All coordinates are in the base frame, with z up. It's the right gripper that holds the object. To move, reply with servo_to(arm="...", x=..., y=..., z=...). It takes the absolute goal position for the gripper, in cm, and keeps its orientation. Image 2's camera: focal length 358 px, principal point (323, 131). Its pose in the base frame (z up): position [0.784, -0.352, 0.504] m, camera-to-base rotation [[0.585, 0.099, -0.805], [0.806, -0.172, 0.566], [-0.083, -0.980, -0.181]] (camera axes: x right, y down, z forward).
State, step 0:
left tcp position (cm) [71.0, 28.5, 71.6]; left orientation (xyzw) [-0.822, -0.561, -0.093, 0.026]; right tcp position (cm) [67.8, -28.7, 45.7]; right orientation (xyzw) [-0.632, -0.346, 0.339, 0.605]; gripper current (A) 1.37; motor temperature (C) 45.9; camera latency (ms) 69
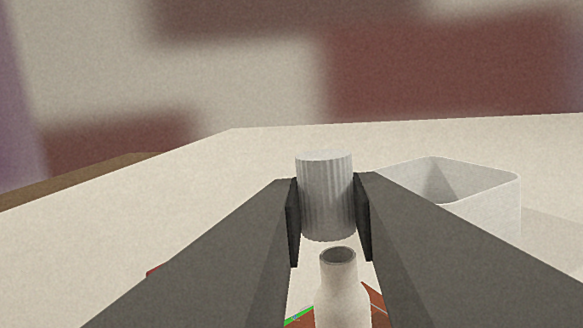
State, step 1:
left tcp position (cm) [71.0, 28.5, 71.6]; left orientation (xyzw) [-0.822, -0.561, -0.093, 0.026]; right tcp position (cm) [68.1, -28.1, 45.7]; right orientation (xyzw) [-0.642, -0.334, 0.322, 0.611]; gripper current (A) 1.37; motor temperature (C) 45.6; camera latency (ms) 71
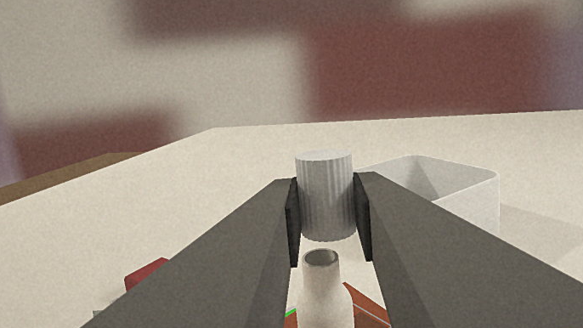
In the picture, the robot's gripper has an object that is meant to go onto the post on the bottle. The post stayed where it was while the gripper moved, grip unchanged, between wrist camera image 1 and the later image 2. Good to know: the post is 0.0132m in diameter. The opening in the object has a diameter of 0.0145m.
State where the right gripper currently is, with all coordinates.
[68.1, -28.1, 45.7]
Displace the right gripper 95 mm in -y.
servo_to(arm="right", x=68.1, y=-37.6, z=45.7)
